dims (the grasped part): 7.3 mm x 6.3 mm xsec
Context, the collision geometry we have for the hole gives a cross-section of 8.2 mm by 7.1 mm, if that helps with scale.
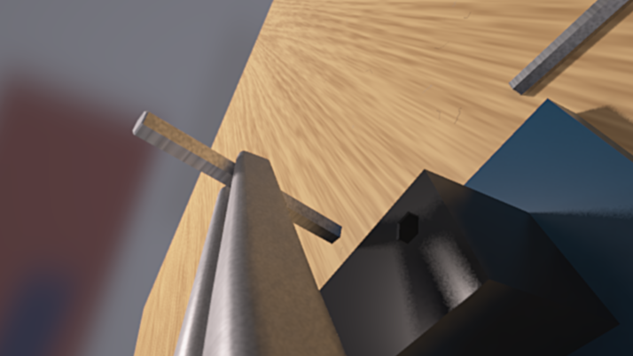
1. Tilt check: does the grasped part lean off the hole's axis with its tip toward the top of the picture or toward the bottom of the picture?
Down
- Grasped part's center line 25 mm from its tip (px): (274, 199)
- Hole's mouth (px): (407, 228)
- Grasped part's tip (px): (334, 233)
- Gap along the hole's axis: 4 mm
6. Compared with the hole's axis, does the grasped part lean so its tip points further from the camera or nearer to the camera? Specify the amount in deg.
12 deg further
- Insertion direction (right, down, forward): [0.90, 0.33, 0.28]
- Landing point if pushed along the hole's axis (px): (344, 237)
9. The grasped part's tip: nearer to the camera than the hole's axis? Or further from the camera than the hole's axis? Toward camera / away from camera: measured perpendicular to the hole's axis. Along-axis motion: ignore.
Further
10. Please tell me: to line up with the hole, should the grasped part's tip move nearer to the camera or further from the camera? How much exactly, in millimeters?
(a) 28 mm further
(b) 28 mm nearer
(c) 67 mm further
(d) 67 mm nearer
b
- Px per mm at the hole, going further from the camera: 2.6
